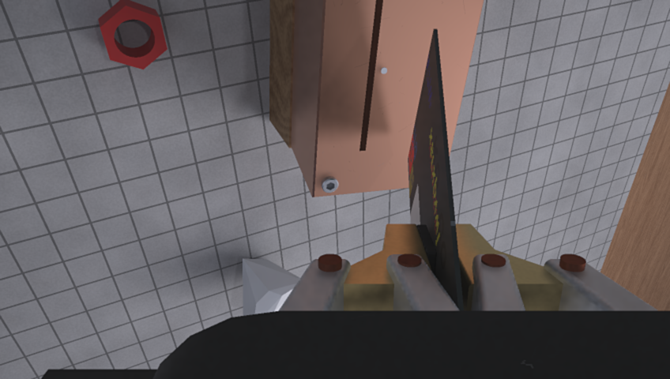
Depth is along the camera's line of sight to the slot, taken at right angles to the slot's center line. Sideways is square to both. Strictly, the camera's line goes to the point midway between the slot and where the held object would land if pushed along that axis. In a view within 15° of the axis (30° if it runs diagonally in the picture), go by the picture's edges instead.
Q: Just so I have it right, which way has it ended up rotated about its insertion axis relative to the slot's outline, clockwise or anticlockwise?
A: Anticlockwise
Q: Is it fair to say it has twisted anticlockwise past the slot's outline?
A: Yes
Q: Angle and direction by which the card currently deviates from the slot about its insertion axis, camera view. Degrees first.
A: 8° counterclockwise
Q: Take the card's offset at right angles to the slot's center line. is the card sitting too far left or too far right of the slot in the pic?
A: too far right
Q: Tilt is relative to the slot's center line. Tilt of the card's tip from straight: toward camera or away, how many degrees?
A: Toward, 9°
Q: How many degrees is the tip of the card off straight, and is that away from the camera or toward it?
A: 9°, toward the camera
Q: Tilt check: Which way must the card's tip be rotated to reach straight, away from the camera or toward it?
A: The tip must be rotated 9° away from the camera.
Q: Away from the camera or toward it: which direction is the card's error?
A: Away from the camera.
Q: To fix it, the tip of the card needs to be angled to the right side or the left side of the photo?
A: It needs to be angled to the left side.
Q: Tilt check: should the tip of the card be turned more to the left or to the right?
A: left
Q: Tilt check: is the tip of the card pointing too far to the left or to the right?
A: right
